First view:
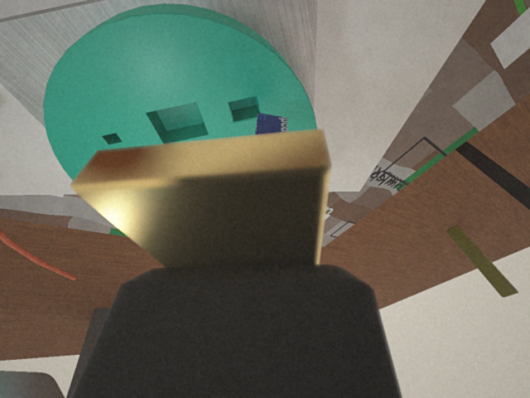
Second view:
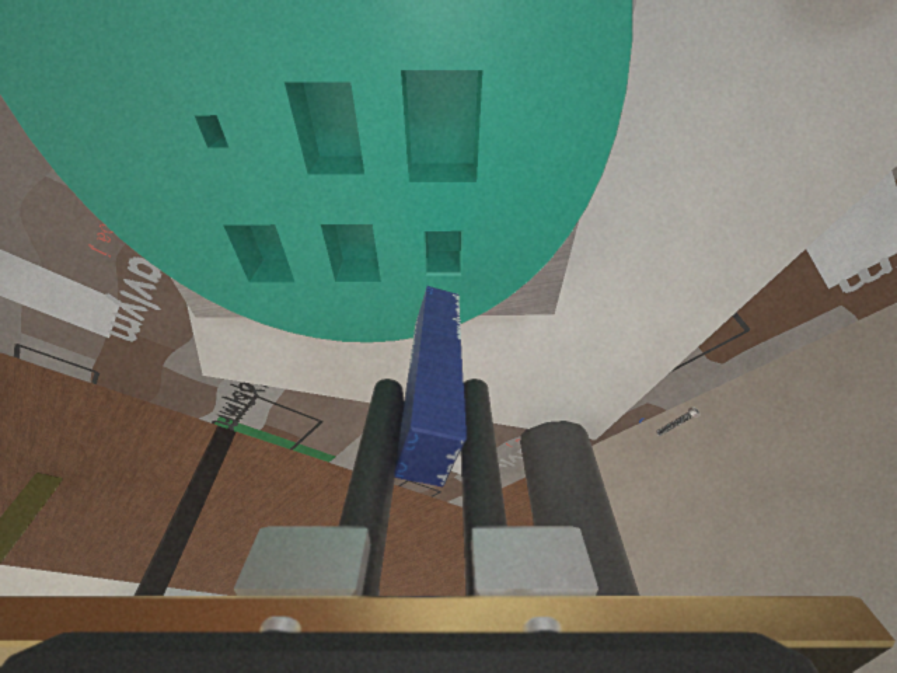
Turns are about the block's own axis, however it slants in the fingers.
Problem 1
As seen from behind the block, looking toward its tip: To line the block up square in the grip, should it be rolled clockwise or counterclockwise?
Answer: Counterclockwise

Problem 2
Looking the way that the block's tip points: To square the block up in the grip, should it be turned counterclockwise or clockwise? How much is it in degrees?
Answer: Counterclockwise, 17°

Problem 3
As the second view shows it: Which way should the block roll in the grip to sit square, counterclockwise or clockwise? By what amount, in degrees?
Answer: Counterclockwise, 17°
